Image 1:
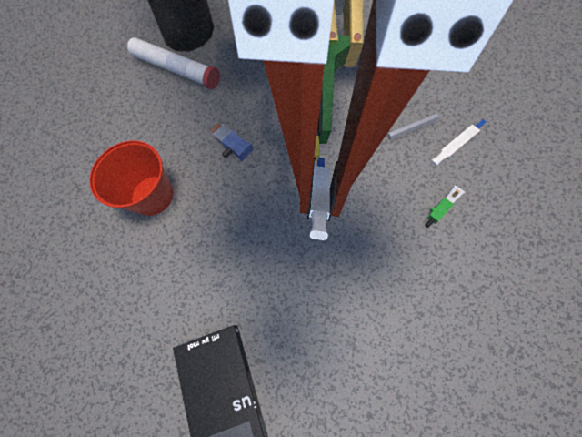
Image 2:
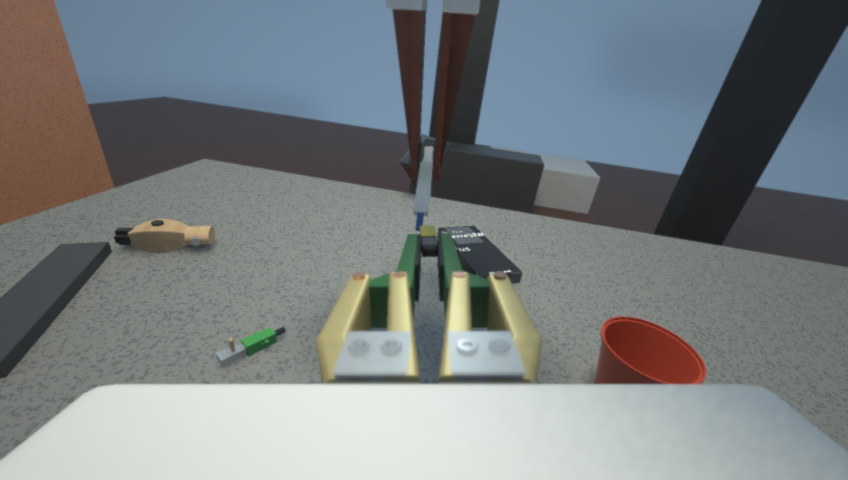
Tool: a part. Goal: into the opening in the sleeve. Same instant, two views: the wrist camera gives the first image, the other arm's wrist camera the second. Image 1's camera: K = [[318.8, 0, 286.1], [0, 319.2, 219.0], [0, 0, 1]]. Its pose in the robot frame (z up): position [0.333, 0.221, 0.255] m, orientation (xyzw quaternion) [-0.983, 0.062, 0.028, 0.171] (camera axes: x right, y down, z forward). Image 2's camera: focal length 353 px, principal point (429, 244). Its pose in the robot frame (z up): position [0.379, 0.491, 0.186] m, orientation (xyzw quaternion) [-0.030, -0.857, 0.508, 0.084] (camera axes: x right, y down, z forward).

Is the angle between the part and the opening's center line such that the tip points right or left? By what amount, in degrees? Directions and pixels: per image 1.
Right, 3.7°

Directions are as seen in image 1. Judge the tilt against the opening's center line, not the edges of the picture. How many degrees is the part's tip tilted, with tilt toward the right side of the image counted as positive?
3.7°

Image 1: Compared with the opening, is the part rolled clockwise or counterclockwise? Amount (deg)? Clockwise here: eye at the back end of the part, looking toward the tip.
Unclear from this view: somewhere between 17.0° clockwise and 24.0° counterclockwise. A closer look or another angle would help.

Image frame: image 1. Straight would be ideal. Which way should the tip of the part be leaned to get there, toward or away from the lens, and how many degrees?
Toward the lens, 31.5°

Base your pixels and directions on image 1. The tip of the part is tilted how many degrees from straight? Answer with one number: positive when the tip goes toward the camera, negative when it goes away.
-31.5°

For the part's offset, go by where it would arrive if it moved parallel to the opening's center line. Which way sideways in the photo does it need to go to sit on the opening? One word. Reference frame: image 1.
left

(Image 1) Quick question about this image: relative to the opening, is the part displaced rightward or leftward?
It's displaced rightward.

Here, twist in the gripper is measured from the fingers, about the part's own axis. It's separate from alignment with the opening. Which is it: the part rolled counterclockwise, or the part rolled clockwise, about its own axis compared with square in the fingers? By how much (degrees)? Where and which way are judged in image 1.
Can't tell exactly from this view: somewhere between 26.0° clockwise and 15.0° counterclockwise. A closer look or another angle would help.

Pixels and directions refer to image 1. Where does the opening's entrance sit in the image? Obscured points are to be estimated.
(312, 158)

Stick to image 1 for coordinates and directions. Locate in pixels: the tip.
(321, 159)

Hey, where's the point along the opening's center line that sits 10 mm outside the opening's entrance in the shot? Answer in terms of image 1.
(313, 174)

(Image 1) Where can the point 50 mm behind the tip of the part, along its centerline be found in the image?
(319, 214)

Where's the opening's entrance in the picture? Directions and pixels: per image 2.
(427, 231)

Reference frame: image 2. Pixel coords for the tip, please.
(418, 230)

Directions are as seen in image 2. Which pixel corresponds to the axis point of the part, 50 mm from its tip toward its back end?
(427, 164)

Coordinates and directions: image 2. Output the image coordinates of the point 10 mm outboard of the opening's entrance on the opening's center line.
(426, 223)

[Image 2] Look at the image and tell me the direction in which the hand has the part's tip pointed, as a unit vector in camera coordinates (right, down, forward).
[-0.10, 0.86, -0.50]

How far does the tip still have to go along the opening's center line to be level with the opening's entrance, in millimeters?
1.0 mm

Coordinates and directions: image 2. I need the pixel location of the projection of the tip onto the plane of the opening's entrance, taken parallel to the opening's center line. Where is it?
(418, 230)

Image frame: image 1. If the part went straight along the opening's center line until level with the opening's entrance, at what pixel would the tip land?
(320, 157)
